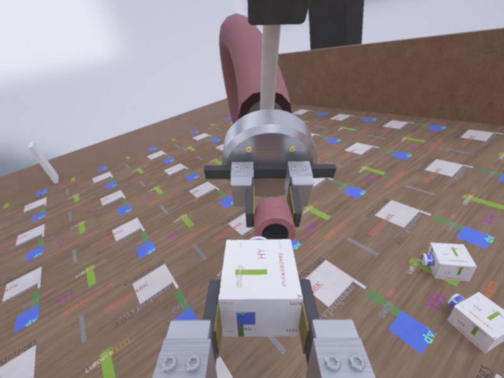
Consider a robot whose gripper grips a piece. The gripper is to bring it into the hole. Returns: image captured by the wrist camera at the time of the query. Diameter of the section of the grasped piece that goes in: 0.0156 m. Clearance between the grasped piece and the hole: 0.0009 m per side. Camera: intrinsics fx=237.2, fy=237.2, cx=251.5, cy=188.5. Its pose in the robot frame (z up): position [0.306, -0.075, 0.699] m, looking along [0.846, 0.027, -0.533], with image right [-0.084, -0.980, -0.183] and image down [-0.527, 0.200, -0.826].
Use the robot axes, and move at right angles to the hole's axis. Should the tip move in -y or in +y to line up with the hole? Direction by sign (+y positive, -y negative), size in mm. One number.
-11.6
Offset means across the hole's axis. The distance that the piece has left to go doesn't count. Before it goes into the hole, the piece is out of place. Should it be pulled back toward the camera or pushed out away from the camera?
Pulled back
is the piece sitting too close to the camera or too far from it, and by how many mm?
too far from the camera, 3.7 mm
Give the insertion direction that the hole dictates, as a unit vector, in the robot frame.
[1.00, -0.08, -0.05]
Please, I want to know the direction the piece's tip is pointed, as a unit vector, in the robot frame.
[1.00, -0.08, -0.05]
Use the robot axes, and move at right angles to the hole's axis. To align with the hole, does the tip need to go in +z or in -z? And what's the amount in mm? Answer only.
+z, 2.6 mm
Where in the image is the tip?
x=258, y=245
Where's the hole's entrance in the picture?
x=275, y=234
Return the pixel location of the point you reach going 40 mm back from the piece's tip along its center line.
x=259, y=303
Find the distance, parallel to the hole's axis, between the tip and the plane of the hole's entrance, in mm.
5.3 mm
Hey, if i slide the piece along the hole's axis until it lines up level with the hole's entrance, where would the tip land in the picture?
x=258, y=239
